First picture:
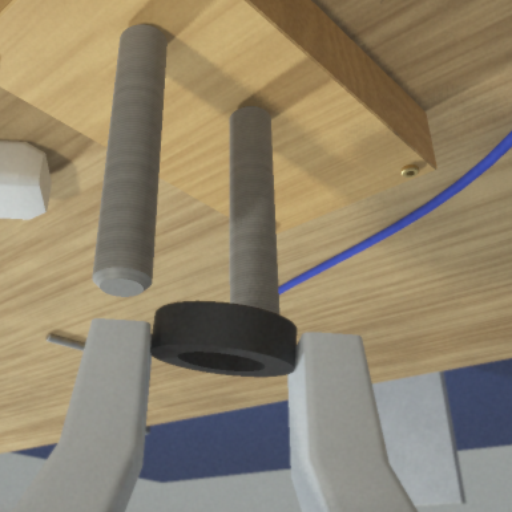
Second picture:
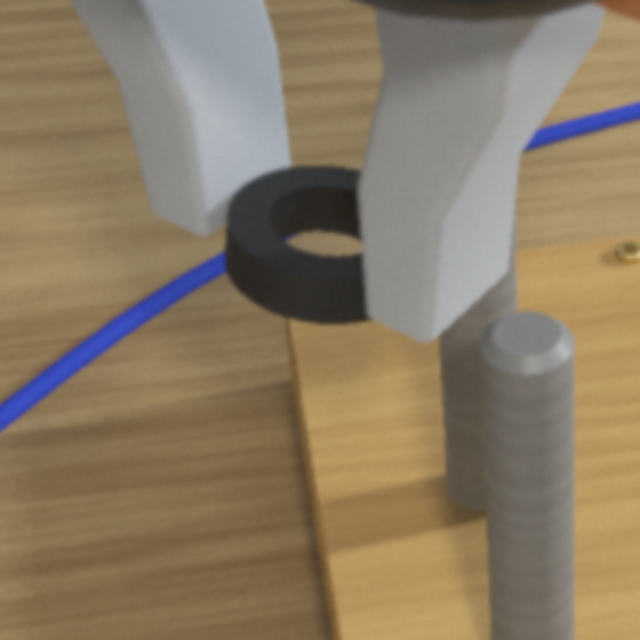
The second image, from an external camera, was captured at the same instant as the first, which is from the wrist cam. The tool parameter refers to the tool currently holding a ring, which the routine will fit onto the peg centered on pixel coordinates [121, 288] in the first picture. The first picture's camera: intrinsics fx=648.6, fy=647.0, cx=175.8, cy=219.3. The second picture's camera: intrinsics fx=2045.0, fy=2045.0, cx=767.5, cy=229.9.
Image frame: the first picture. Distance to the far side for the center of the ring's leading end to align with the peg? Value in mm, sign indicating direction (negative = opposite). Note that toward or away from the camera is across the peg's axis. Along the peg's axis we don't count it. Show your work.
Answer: The first picture: leading end at (225, 321), peg at (121, 288)
The second picture: leading end at (325, 266), peg at (526, 333)
Let g be the gap along the axis, d the offset away from the first picture's camera, and s the offset to the right in the first picture
s ≈ 16.9 mm
In the first picture it looks 3.7 mm out along the axis: 0.91 g + 0.41 d - 0.03 s = 3.7
In the second picture it looks -21.3 mm across the axis (right is positive): 0.6 d - 0.8 s = -21.3
Solving: g = 10.5 mm, d = -13.0 mm
Answer: 13.0

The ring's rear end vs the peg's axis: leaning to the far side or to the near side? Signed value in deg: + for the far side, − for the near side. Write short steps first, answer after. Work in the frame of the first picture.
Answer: Leading end at (225, 321)
10 mm back along its center line: (218, 389)
If it were straight, that would be at (225, 387)
The difference has a component of 2.8 px to the far side
At about 2.06 px/mm, that's 2.8 / 2.06 = 1.4 mm
Its rear end leans asin(1.4 / 10) = 8° that way, so its leading end points to the near side
Answer: 8

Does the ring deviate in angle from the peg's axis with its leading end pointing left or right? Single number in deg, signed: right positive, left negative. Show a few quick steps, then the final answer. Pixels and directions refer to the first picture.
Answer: Leading end at (225, 321)
10 mm back along its center line: (218, 389)
If it were straight, that would be at (225, 387)
The difference has a component of 6.3 px left
At about 7.05 px/mm, that's 6.3 / 7.05 = 0.9 mm
Its rear end leans asin(0.9 / 10) = 5° that way, so its leading end points right
Answer: 5

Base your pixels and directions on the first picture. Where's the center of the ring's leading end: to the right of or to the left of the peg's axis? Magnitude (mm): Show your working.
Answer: Leading end at (225, 321), peg at (121, 288)
Gap along the axis ≈ 10.4 mm
Pushed straight on, it lands at (225, 258)
Its miss has a component of 102.1 px right
Scale that way ≈ 6.05 px/mm
Offset = 102.1 / 6.05 = 16.9 mm
Answer: Right, 16.9 mm

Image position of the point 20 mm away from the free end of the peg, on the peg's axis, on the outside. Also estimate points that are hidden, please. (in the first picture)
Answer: (111, 403)

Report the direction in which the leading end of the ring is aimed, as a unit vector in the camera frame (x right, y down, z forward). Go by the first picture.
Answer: [0.13, -0.92, 0.38]

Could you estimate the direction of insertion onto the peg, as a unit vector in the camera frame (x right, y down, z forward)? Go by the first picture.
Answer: [0.04, -0.86, 0.51]

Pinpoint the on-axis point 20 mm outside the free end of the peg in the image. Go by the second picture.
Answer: (524, 189)

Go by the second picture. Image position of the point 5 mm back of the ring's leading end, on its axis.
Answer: (329, 228)

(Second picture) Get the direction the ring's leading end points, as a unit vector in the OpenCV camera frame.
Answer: [-0.20, 0.82, 0.54]

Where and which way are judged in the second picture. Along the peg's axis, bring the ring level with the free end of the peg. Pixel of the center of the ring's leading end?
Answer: (332, 340)

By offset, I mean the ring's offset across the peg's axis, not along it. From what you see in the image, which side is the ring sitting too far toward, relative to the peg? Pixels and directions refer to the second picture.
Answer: The left
